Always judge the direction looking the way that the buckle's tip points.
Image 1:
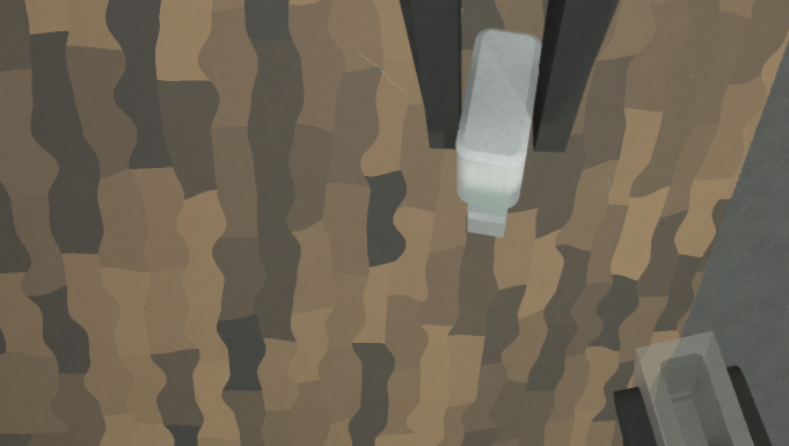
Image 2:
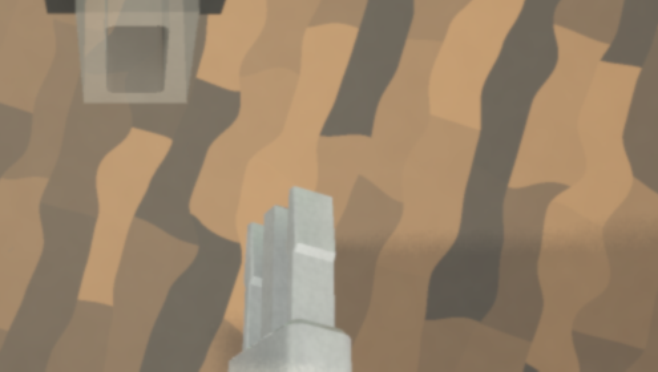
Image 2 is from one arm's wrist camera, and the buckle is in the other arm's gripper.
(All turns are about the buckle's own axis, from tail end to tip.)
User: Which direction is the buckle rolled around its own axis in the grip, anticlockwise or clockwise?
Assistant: clockwise
